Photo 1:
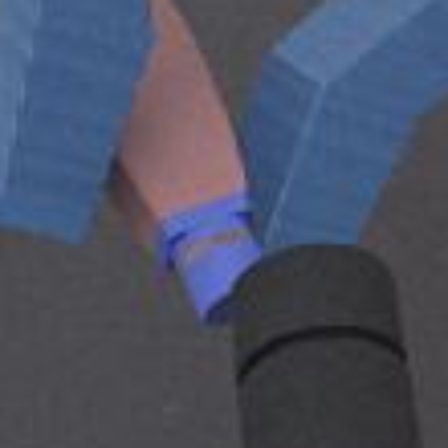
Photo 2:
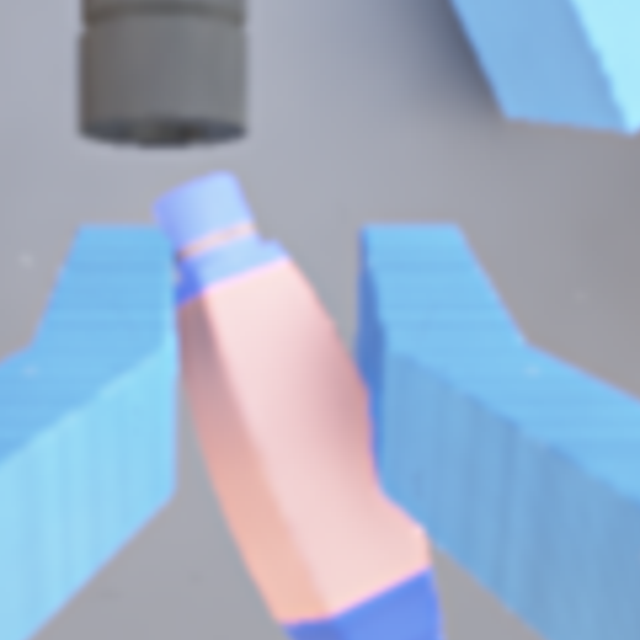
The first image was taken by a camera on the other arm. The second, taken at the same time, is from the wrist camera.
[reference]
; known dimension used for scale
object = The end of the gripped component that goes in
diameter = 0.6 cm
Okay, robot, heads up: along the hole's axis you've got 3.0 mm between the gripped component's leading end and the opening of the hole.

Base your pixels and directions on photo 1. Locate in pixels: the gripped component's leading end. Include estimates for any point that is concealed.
(240, 303)
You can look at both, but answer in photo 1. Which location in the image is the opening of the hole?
(311, 293)
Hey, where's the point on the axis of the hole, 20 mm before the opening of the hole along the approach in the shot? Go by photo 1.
(284, 82)
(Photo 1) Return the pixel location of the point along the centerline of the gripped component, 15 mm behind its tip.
(159, 141)
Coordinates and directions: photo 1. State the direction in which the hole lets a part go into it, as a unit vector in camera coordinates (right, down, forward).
[0.11, 0.74, -0.67]
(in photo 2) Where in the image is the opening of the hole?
(163, 133)
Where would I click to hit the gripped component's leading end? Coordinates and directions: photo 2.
(191, 191)
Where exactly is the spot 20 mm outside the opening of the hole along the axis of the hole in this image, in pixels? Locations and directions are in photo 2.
(161, 435)
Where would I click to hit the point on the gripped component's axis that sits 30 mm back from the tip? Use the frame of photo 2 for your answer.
(357, 600)
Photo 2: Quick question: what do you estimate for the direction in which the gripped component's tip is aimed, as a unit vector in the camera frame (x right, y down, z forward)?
[-0.37, -0.91, 0.20]
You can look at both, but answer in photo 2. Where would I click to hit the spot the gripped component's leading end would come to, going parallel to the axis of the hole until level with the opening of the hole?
(191, 150)
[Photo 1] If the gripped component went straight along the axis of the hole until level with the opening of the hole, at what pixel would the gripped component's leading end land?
(243, 337)
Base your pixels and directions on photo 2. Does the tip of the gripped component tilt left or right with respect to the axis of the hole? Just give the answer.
left
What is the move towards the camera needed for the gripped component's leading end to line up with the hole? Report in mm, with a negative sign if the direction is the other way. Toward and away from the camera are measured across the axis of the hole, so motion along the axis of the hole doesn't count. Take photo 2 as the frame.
6.5
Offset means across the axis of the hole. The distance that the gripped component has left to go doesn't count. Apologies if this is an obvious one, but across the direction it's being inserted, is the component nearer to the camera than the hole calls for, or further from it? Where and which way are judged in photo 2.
further
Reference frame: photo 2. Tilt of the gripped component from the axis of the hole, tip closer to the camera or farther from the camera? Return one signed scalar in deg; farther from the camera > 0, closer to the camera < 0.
-1
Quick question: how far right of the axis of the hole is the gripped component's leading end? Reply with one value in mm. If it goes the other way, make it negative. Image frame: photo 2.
2.0
